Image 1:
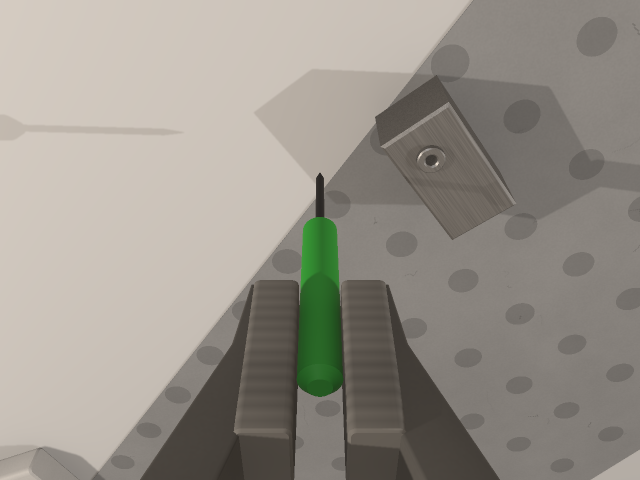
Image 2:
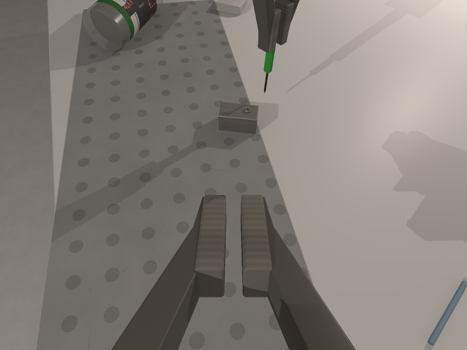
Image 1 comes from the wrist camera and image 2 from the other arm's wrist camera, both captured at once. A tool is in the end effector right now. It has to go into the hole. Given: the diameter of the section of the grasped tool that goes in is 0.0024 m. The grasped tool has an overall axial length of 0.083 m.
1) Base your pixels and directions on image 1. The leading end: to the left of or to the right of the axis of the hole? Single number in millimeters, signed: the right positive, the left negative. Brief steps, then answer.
Leading end at [320, 173], hole at [431, 161]
Gap along the axis ≈ 0.1 mm
Pushed straight in, it lands at [320, 172]
Its miss has a component of 112.0 px to the left
Scale that way ≈ 3.35 px/mm
Offset = 112.0 / 3.35 = 33.4 mm
Answer: -33.4
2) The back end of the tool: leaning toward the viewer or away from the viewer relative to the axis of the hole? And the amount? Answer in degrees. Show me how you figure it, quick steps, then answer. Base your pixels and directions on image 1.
If it were straight, the tool would be seen about 29° from end-on
It's seen about 29° from end-on
Its back end leans 29 - 29 = 0°
Answer: 0°
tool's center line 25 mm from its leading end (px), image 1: [320, 218]
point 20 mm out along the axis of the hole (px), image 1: [442, 195]
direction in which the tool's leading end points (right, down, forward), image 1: [0.00, -0.58, 0.82]
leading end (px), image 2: [264, 93]
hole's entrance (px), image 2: [247, 108]
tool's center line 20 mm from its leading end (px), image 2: [266, 78]
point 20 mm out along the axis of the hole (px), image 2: [249, 94]
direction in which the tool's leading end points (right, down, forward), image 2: [-0.03, 0.56, 0.83]
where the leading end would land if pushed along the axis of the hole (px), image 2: [264, 93]
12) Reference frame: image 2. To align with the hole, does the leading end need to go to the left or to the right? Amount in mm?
16.7 mm left
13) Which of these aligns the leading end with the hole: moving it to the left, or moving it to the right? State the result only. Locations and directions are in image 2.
left
